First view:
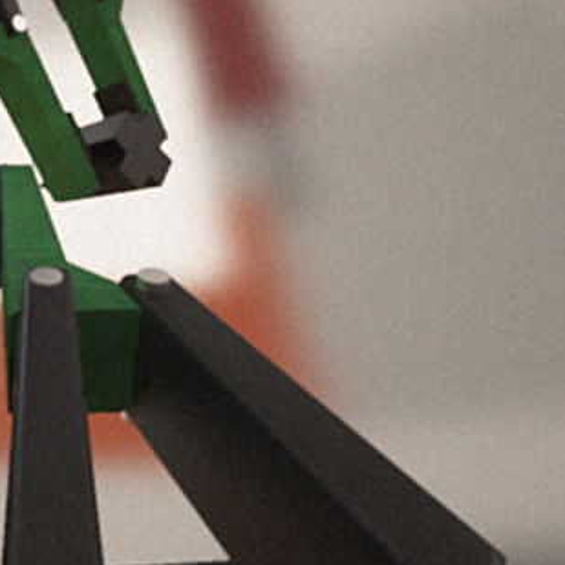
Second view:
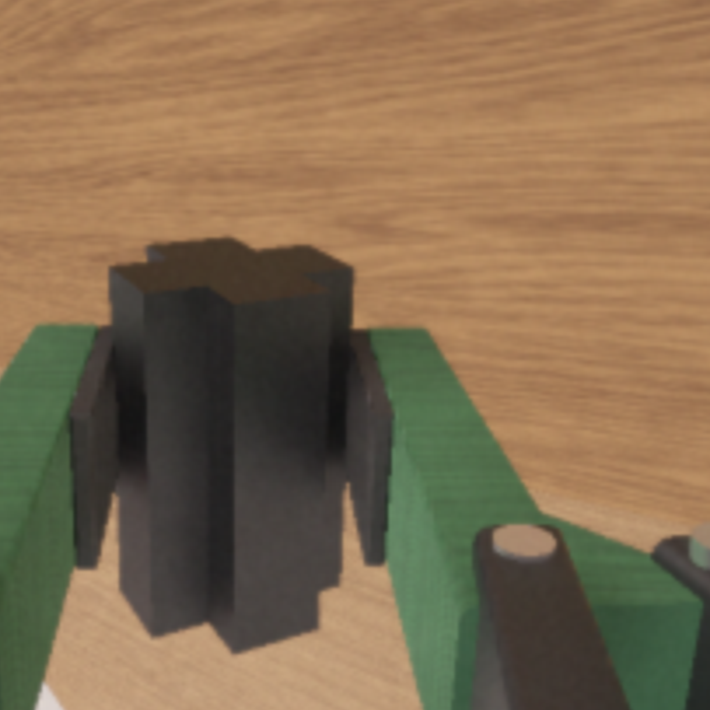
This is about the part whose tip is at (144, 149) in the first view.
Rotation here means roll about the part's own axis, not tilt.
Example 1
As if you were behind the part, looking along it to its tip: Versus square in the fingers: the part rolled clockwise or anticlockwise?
clockwise

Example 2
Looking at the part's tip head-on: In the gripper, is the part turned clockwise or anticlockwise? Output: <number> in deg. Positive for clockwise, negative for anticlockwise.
-24.9

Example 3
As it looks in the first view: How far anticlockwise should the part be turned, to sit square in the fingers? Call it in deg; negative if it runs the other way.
-24.9

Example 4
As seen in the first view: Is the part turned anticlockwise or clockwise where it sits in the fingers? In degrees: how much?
anticlockwise, 24.9°
